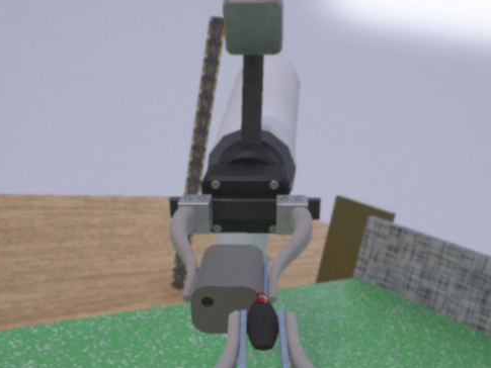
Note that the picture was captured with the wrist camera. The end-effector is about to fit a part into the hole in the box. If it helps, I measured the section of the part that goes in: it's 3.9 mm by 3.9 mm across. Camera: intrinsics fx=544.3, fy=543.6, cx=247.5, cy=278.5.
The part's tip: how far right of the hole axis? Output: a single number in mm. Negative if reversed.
+19.3
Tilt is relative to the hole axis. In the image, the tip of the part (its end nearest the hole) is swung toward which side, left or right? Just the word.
left
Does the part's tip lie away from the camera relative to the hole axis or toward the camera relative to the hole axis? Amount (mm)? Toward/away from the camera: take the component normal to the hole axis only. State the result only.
Toward, 7.0 mm
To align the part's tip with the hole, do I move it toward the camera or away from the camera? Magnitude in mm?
Away, 7.0 mm
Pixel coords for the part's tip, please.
[261, 296]
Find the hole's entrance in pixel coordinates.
[207, 302]
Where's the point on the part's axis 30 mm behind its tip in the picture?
[263, 341]
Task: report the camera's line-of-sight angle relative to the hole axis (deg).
29°
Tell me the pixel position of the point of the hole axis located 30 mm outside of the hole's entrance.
[196, 346]
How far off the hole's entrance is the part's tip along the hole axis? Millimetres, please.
2.0 mm
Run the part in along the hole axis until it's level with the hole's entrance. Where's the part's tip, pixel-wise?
[261, 293]
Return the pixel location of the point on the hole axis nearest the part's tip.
[206, 305]
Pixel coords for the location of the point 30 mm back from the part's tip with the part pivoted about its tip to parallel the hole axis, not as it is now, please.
[258, 340]
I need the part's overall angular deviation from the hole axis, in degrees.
3°
